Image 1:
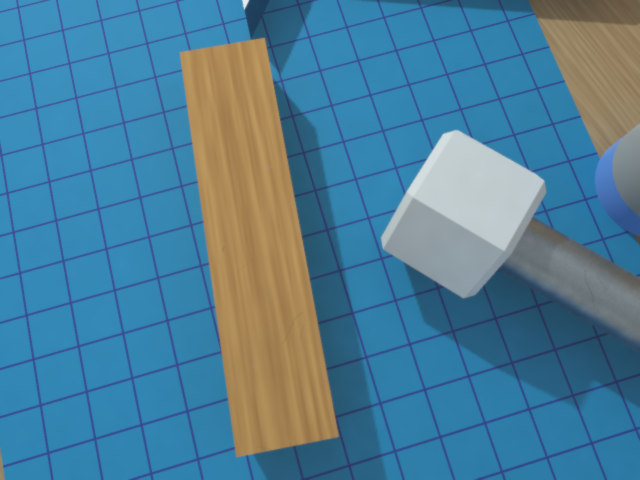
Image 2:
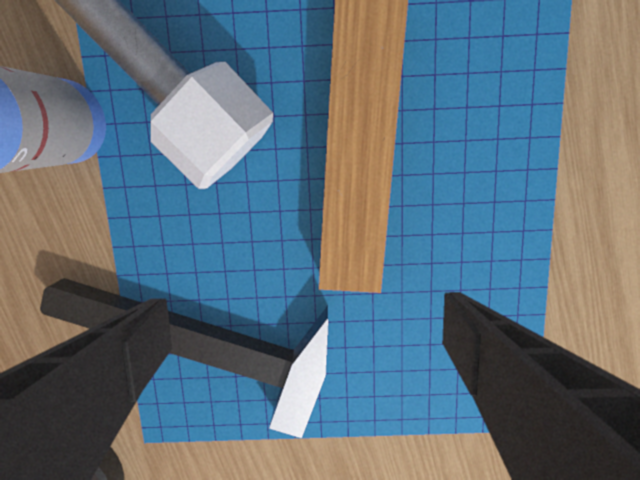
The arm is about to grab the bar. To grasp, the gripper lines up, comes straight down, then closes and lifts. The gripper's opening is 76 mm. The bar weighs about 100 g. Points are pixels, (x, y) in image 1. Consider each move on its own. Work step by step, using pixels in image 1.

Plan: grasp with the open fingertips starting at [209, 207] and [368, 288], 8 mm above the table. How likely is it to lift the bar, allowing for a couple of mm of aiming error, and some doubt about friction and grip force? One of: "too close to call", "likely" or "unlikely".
Way in: a finger hits the bar at [198, 188].
Answer: unlikely

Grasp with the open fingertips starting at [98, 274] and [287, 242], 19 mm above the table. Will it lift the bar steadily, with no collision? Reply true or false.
Way in: a finger hits the bar at [285, 216].
Answer: false
